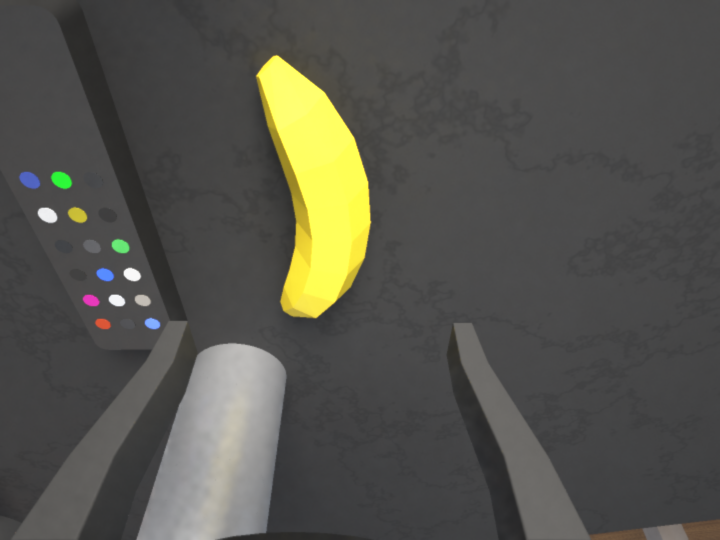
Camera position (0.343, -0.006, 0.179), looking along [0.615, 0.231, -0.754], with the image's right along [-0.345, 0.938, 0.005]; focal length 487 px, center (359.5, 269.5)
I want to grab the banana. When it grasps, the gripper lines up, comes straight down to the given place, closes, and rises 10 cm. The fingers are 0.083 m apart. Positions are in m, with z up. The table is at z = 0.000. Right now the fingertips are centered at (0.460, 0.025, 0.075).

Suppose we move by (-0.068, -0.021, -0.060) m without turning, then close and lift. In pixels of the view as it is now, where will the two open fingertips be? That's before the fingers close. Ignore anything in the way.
(202, 46) and (460, 50)

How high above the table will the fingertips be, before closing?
0.014 m

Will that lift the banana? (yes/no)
no

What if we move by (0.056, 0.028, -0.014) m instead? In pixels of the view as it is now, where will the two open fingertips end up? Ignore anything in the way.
(250, 408) and (443, 409)

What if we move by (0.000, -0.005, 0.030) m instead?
(147, 417) and (449, 418)
